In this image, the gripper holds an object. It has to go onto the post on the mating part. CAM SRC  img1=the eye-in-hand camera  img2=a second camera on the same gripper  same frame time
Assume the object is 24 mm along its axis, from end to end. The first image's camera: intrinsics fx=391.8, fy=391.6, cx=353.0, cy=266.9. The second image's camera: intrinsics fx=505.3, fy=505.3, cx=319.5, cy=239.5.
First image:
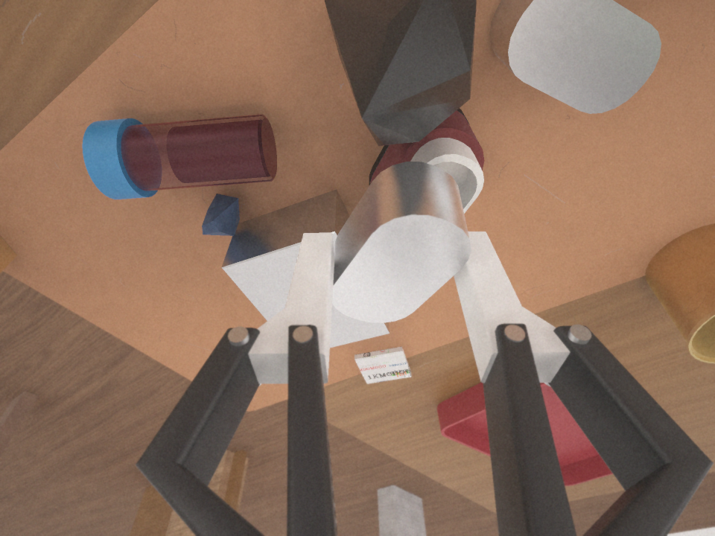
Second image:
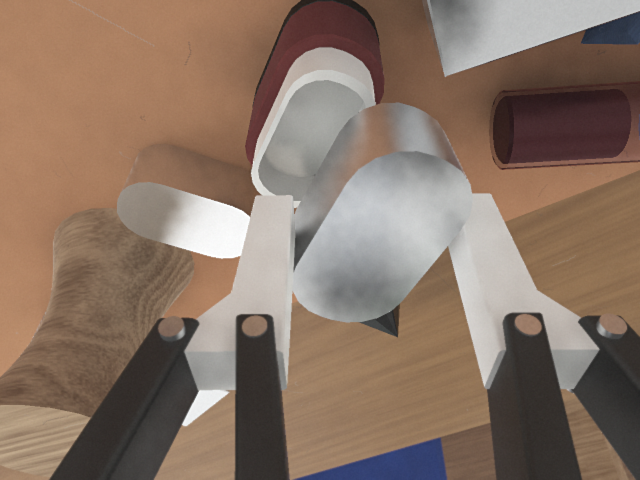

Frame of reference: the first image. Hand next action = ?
Swing the object's tail end 4° right and 5° toward the camera, pivoting on its leading end. Shift the object 13.7 mm right and 8.3 mm away from the camera. Then slide it straight on.

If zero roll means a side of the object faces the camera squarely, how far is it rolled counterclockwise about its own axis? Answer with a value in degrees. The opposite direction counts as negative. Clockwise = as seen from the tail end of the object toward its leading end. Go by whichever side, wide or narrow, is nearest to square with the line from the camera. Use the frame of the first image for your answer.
-32

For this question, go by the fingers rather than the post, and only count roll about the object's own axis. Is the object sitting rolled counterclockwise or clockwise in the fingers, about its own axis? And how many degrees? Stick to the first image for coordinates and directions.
Clockwise, 27°
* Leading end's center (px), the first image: [392, 224]
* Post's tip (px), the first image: [429, 211]
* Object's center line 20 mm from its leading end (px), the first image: [394, 268]
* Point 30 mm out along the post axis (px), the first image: [443, 265]
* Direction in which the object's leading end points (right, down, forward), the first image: [0.04, -0.76, 0.65]
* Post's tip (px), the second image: [310, 146]
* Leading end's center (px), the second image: [366, 191]
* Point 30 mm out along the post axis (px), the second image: [306, 219]
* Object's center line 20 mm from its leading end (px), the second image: [375, 238]
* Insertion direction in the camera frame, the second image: [0.01, -0.71, 0.70]
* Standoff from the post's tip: 14.2 mm
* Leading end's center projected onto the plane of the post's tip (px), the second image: [363, 160]
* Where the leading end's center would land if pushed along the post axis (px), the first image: [389, 201]

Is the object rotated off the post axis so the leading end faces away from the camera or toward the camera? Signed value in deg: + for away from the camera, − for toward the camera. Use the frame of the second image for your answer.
6
